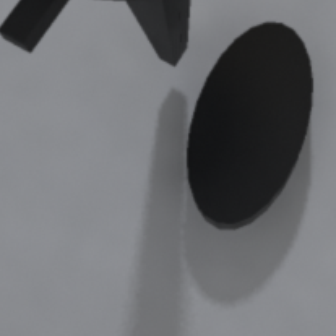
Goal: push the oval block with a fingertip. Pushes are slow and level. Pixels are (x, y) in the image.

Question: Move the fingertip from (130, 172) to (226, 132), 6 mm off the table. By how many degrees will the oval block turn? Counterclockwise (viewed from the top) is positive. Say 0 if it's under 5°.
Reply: 0
